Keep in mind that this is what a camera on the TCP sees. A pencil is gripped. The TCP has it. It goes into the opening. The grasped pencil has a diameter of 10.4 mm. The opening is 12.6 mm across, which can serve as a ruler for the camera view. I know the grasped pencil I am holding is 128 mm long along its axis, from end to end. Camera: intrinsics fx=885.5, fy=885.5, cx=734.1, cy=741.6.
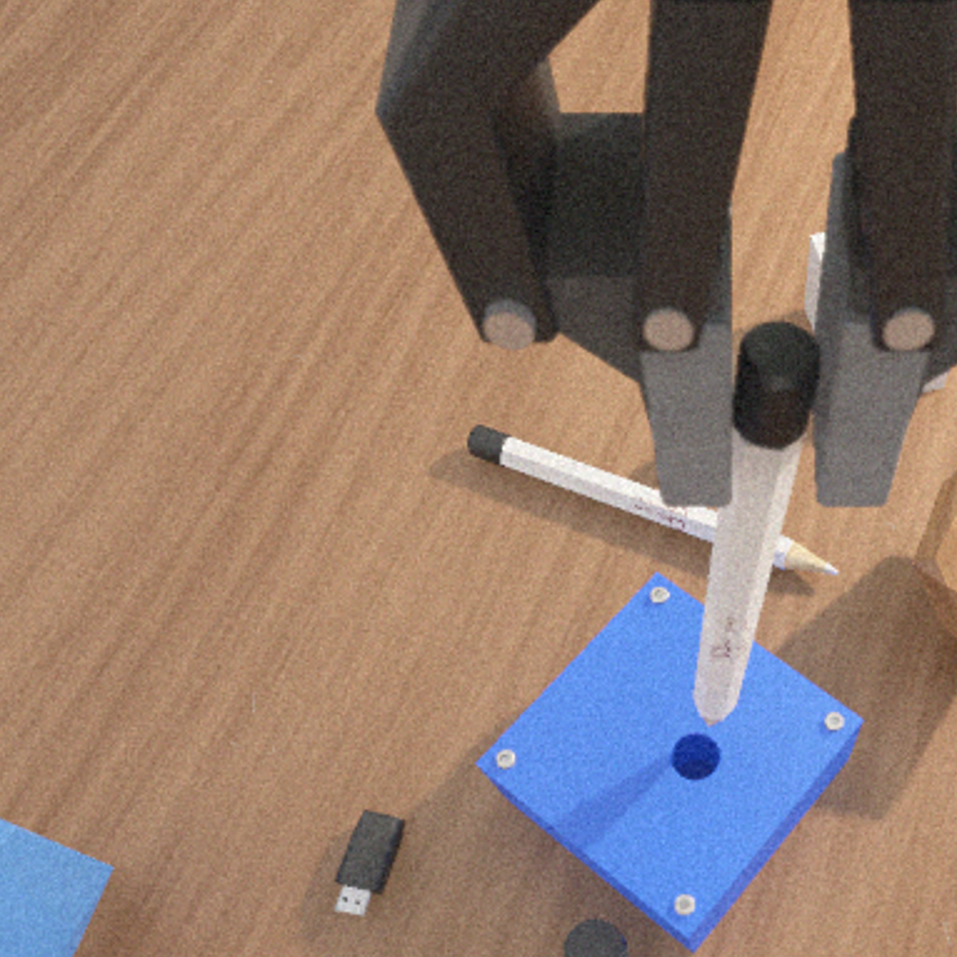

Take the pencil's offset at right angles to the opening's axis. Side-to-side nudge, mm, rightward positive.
-4.5 mm
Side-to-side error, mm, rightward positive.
4.5 mm
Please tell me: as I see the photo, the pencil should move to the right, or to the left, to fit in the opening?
To the left
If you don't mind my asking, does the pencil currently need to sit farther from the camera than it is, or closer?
closer
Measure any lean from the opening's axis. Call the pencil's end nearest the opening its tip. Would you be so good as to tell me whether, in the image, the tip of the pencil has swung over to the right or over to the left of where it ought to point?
It has swung 5° over to the left.
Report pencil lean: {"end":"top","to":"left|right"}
{"end":"top","to":"right"}
